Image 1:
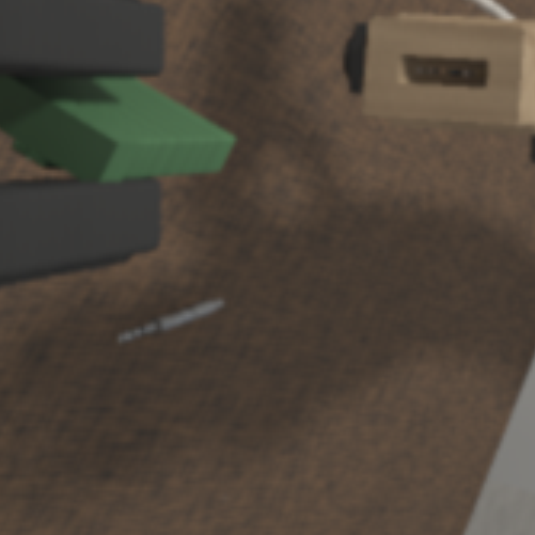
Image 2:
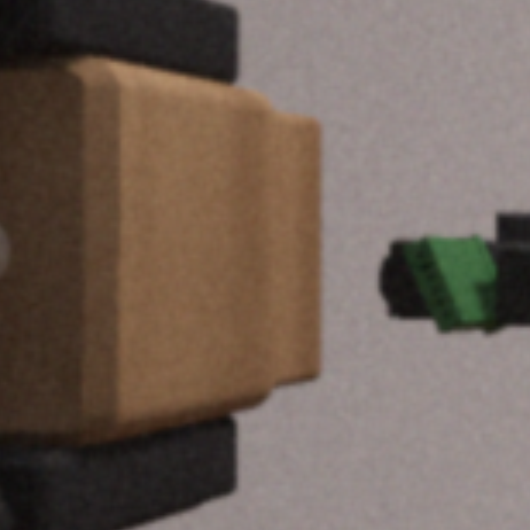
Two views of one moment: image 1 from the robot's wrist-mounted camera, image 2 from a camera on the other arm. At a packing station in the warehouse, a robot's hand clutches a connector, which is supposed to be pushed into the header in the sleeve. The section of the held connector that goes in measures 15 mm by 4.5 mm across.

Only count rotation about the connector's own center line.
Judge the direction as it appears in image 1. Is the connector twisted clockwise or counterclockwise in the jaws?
Clockwise
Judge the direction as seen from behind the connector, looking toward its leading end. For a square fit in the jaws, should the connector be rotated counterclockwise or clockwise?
Counterclockwise
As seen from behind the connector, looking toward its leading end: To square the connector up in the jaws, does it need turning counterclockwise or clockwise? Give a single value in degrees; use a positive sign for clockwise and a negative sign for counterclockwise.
-28
